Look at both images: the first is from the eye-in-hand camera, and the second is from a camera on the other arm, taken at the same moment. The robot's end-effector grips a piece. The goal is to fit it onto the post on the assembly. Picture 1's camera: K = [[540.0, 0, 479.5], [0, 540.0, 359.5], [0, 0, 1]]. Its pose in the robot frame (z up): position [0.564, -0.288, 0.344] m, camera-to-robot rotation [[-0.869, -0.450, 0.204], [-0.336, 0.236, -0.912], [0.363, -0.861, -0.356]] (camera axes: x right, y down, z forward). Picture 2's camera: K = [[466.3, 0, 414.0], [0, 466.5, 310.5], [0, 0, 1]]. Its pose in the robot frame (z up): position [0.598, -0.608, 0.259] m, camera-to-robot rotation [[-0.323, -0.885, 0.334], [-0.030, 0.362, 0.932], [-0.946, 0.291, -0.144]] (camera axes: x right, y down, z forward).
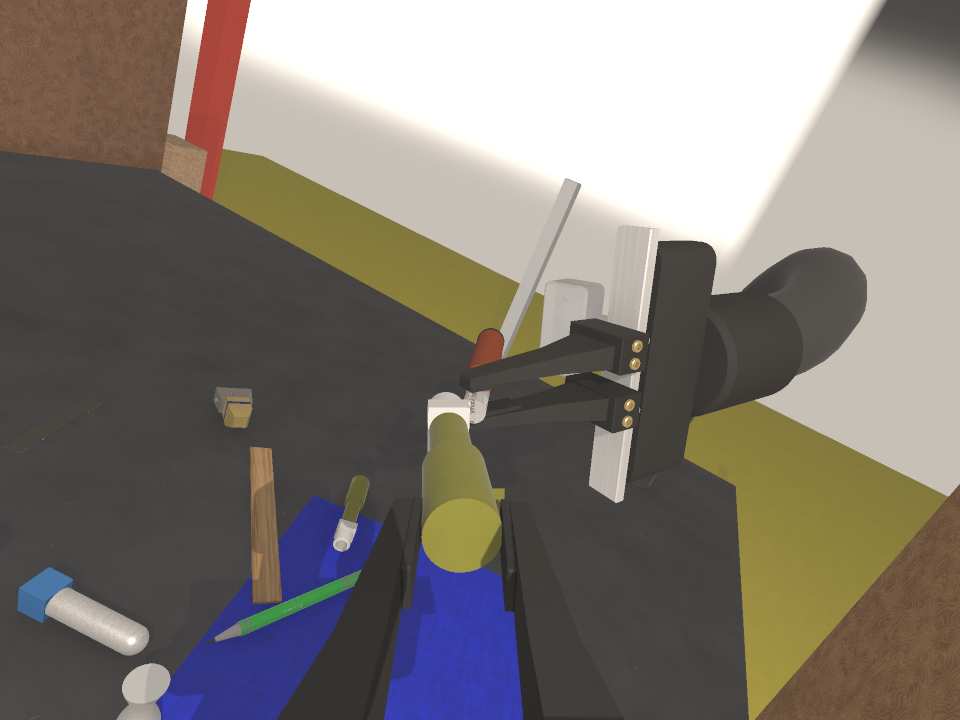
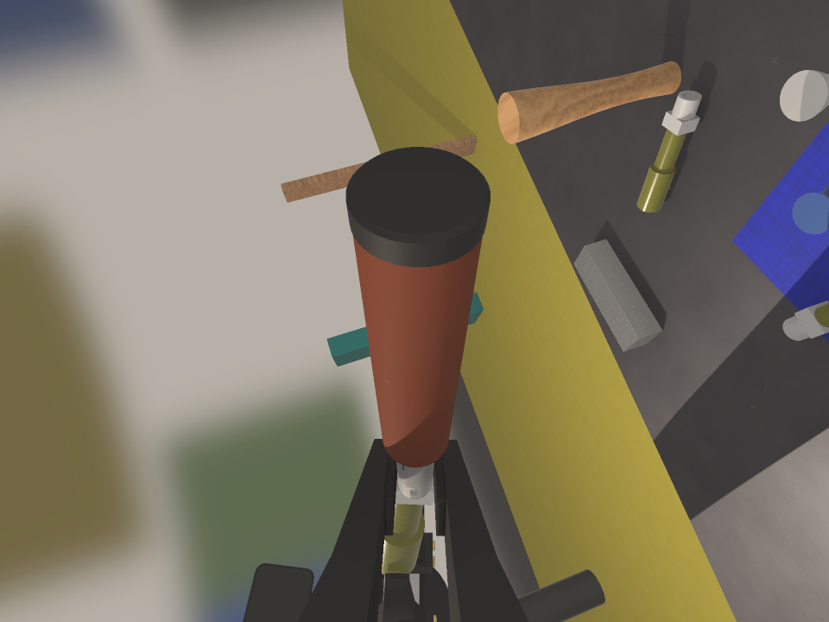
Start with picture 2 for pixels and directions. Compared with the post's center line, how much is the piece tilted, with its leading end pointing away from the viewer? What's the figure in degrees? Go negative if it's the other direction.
+11
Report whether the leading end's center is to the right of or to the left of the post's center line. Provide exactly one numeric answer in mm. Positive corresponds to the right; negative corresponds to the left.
-1
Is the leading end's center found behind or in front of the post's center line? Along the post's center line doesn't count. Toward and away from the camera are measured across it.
behind
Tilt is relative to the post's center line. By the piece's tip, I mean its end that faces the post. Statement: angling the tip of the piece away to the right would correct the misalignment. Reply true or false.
false
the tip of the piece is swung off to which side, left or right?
right
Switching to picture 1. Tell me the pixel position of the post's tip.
(473, 411)
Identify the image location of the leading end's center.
(445, 409)
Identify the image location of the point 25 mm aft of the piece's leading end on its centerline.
(448, 433)
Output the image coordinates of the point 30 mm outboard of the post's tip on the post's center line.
(464, 447)
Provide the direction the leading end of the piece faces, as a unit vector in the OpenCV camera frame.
[-0.10, -0.22, 0.97]
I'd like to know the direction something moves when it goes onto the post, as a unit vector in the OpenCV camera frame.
[0.08, -0.29, 0.95]
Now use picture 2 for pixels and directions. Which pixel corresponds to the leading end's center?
(413, 447)
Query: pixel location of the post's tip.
(415, 481)
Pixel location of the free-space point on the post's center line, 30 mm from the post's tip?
(414, 508)
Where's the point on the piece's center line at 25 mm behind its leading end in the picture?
(407, 487)
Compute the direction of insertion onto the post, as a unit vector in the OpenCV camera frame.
[0.00, -0.59, -0.81]
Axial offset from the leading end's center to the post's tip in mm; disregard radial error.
1 mm
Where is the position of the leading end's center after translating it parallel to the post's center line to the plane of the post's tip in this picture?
(413, 446)
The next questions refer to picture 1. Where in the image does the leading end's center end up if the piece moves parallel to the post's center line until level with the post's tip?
(446, 408)
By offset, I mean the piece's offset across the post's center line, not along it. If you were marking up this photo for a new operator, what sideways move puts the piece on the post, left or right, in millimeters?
Right, 10 mm
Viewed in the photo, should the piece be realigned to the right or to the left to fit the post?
Right
